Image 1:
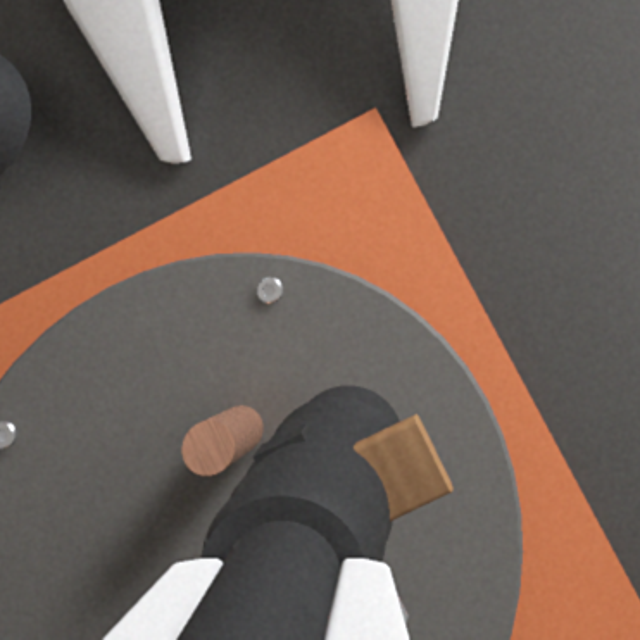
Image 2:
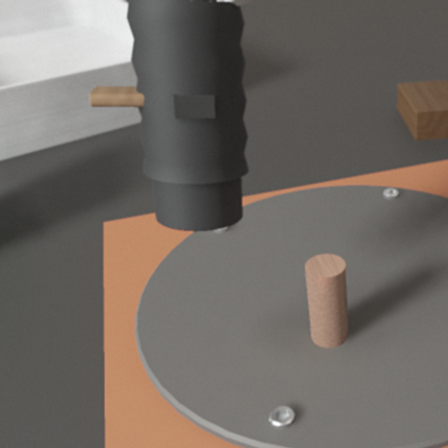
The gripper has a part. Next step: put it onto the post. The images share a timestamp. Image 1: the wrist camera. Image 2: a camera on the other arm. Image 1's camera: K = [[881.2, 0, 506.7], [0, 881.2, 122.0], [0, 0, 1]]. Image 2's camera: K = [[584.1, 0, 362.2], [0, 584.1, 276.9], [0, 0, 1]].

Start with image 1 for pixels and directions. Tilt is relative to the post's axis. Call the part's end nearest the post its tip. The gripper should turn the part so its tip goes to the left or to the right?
So the tip goes to the left.
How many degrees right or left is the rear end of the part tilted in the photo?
2° left.
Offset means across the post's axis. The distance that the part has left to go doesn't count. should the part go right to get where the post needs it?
no
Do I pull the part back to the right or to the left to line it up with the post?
left
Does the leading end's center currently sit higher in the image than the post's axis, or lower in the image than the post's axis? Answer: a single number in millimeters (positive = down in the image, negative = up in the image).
-3.3
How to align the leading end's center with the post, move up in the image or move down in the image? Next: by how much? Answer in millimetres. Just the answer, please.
Down, 3.3 mm
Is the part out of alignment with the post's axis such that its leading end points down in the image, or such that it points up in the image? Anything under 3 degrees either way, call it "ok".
Up
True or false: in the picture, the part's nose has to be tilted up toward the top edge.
False
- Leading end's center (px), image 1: (348, 439)
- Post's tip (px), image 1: (208, 447)
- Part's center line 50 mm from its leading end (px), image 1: (267, 611)
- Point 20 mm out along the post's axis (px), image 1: (171, 469)
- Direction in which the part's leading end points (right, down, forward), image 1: [0.00, -0.02, 1.00]
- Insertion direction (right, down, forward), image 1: [-0.04, 0.19, 0.98]
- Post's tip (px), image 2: (325, 265)
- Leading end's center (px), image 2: (200, 217)
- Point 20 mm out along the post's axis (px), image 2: (320, 188)
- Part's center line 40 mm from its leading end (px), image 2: (186, 19)
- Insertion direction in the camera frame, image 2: [0.02, 0.80, 0.60]
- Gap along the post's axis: 12.9 mm
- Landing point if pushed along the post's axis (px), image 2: (210, 264)
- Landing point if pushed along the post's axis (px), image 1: (358, 428)
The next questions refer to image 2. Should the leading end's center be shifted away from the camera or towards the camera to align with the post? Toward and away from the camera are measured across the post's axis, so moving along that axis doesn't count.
Towards
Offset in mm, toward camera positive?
-6.6 mm
